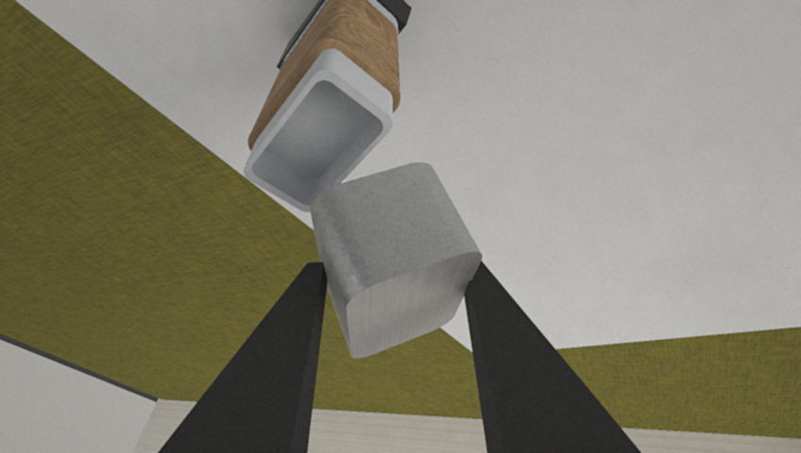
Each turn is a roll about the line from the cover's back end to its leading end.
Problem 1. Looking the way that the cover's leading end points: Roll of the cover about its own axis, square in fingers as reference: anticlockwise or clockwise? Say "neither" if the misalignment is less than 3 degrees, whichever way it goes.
Clockwise
